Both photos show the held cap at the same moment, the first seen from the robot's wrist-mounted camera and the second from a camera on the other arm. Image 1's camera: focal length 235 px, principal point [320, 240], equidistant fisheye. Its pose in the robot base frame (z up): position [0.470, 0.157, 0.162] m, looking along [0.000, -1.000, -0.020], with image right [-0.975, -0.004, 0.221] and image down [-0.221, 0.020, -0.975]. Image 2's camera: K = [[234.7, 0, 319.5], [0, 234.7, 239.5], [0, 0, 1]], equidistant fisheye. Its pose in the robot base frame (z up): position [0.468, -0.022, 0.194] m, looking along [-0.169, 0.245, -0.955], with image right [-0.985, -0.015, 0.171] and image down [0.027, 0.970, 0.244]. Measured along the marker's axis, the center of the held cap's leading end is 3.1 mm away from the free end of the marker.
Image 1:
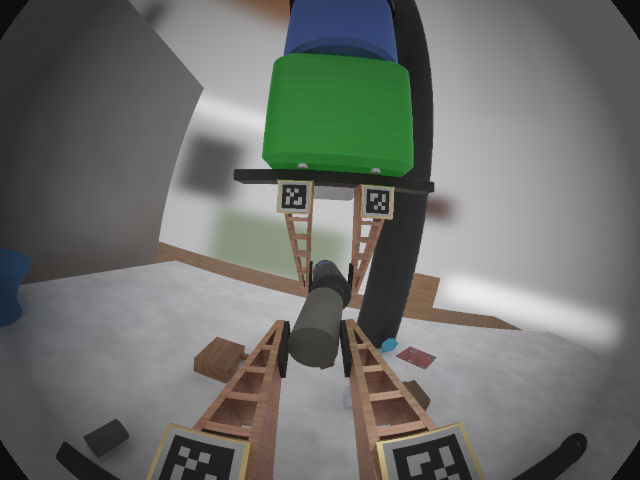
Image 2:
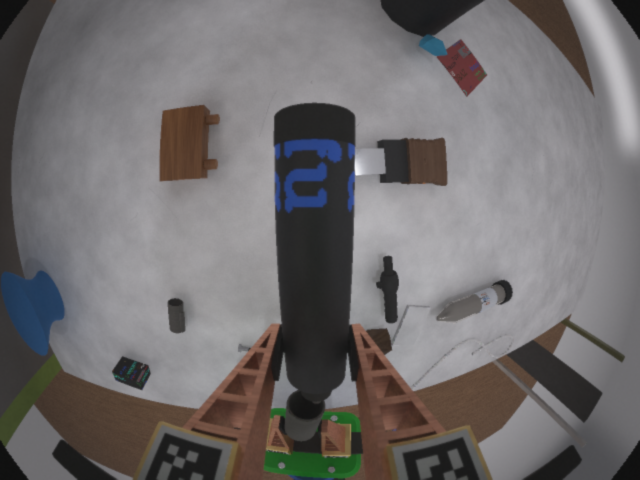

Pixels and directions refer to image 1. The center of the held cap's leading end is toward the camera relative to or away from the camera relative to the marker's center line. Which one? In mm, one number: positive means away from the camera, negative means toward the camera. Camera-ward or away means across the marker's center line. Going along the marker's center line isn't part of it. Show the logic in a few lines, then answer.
Image 1: leading end at [324, 304], marker at [333, 302]
Image 2: leading end at [306, 404], marker at [316, 400]
Let g be the gap along the axis, d the offset away from image 1's camera, and s the offset to the right in image 1
s ≈ -4.0 mm
In image 1 it looks -0.5 mm out along the axis: 0.27 g + 0.96 d + 0.07 s = -0.5
In image 2 it looks 1.9 mm out along the axis: 0.62 g - 0.76 d + 0.2 s = 1.9
Solving: g = 3.0 mm, d = -1.1 mm
=> -1.1
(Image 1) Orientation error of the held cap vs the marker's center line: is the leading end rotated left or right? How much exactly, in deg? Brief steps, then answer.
Leading end at [324, 304]
30 mm back along its center line: [312, 346]
If it were straight, that would be at [327, 330]
The difference has a component of 17.9 px left
At about 3.27 px/mm, that's 17.9 / 3.27 = 5.5 mm
Its tail end leans asin(5.5 / 30) = 11° that way, so its leading end points right
=> right, 11°
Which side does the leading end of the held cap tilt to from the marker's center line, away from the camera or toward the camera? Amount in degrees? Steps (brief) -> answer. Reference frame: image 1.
Leading end at [324, 304]
30 mm back along its center line: [312, 346]
If it were straight, that would be at [327, 330]
The difference has a component of 14.6 px away from the camera
At about 2.92 px/mm, that's 14.6 / 2.92 = 5.0 mm
Its tail end leans asin(5.0 / 30) = 10° that way, so its leading end points toward the camera
=> toward, 10°
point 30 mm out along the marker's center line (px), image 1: [340, 327]
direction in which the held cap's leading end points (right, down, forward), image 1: [0.14, -0.20, 0.97]
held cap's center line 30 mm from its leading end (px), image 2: [300, 426]
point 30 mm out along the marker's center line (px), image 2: [317, 434]
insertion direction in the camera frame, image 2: [0.00, -0.97, -0.22]
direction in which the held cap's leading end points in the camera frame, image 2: [0.14, -0.90, -0.42]
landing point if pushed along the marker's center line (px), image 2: [305, 400]
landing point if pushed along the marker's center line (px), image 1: [324, 302]
